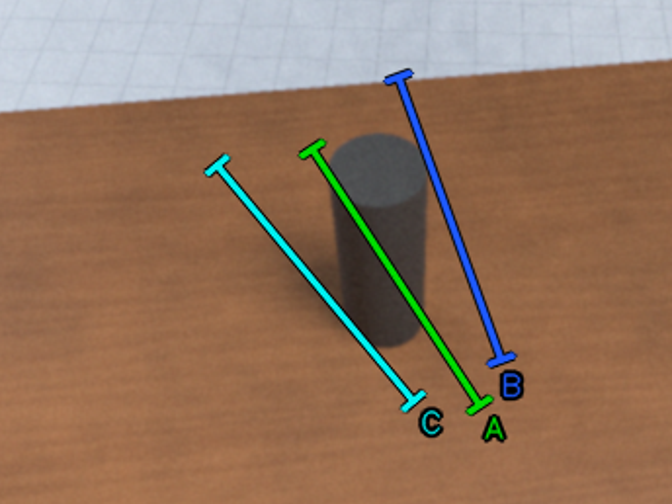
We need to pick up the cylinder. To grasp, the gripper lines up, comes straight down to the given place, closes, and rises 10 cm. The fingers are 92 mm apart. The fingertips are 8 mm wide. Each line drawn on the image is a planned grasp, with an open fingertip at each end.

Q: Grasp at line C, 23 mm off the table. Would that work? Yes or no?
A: No
